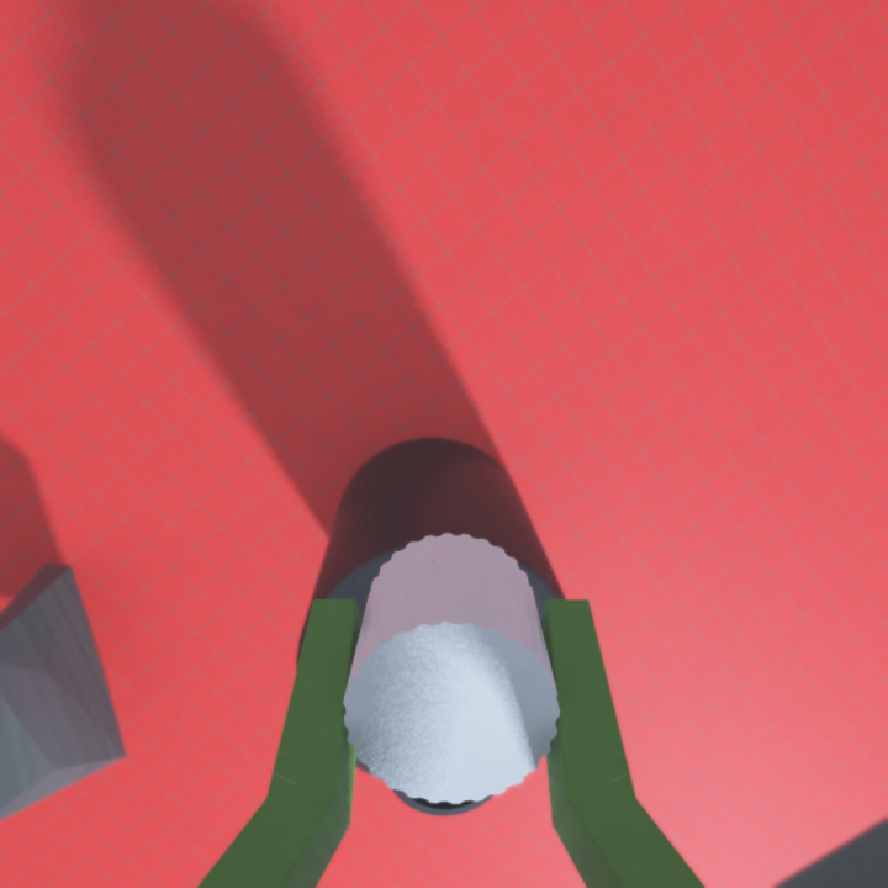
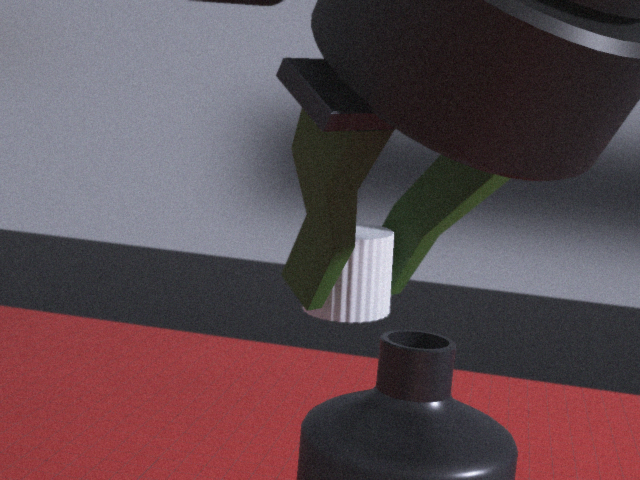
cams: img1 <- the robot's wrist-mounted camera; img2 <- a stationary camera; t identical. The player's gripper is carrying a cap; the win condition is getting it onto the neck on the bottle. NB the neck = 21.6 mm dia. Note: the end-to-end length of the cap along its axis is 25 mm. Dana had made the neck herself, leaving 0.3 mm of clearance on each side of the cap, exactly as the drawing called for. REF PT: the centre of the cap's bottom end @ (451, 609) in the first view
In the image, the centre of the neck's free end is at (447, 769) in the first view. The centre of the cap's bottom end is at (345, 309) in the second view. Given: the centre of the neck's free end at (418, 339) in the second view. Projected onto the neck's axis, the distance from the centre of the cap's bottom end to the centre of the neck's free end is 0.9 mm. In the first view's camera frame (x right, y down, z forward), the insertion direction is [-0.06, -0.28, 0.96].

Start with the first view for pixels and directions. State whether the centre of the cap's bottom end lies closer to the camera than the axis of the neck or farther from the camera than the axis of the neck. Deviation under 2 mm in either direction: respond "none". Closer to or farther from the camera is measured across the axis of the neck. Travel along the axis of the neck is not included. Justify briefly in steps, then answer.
The first view: leading end at (451, 609), neck at (447, 769)
The second view: leading end at (345, 309), neck at (418, 339)
Let g be the gap along the axis, d the offset away from the first view's camera, and s the offset to the right in the first view
s ≈ 2.9 mm
In the first view it looks -22.9 mm out along the axis: 0.68 g + 0.73 d - 0.01 s = -22.9
In the second view it looks 6.7 mm out along the axis: 0.97 g - 0.16 d + 0.2 s = 6.7
Solving: g = 1.0 mm, d = -32.3 mm
Answer: Closer
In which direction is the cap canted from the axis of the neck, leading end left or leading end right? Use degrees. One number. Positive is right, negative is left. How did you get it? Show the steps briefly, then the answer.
Leading end at (451, 609)
20 mm back along its center line: (451, 690)
If it were straight, that would be at (459, 689)
The difference has a component of 8.4 px left
At about 7.56 px/mm, that's 8.4 / 7.56 = 1.1 mm
Its back end leans asin(1.1 / 20) = 3° that way, so its leading end points right
Answer: 3
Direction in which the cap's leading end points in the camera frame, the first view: [0.00, -0.28, 0.96]
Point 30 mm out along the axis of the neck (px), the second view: (429, 236)
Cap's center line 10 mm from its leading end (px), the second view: (347, 278)
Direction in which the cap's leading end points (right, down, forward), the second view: [-0.04, 0.98, 0.21]
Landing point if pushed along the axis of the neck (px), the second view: (345, 312)
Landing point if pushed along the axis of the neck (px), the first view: (450, 607)
